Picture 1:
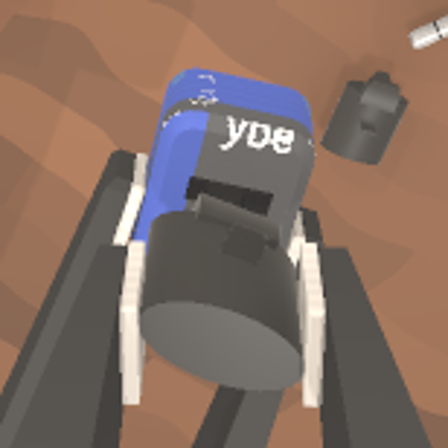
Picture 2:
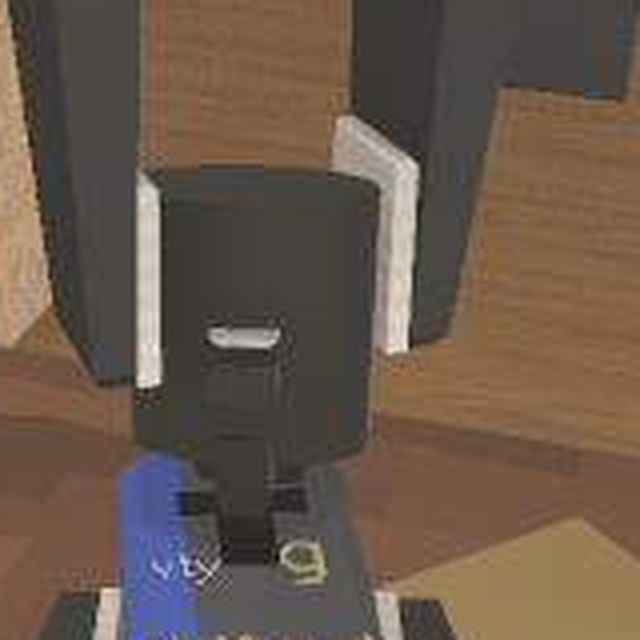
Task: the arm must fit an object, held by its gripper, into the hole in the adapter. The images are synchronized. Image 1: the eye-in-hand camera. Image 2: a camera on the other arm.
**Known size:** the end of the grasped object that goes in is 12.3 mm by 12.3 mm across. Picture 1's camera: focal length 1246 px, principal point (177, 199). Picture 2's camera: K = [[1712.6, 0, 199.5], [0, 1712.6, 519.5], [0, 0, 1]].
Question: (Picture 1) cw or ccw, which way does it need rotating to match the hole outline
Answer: ccw

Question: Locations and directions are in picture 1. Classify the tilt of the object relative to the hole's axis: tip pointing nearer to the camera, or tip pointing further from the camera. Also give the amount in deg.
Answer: further, 5°

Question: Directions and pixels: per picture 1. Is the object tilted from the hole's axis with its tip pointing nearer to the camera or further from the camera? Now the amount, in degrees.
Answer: further, 5°

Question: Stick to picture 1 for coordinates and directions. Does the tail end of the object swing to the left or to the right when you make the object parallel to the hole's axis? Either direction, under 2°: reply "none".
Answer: none

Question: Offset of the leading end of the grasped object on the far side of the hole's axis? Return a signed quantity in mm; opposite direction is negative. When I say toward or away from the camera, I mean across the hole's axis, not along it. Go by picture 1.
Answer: -0.2
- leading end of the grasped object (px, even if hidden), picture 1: (222, 232)
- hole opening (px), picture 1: (222, 219)
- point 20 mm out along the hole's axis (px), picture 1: (219, 297)
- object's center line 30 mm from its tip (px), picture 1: (221, 343)
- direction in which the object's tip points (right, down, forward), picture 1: [0.04, -0.45, 0.89]
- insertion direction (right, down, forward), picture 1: [0.05, -0.53, 0.84]
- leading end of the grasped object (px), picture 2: (247, 492)
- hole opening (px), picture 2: (245, 526)
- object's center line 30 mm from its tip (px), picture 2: (251, 192)
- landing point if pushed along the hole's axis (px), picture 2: (246, 525)
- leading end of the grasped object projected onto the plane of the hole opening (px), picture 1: (223, 218)

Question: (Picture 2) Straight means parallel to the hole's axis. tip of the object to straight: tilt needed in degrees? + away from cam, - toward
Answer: +5°

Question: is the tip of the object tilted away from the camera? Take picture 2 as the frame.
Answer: no
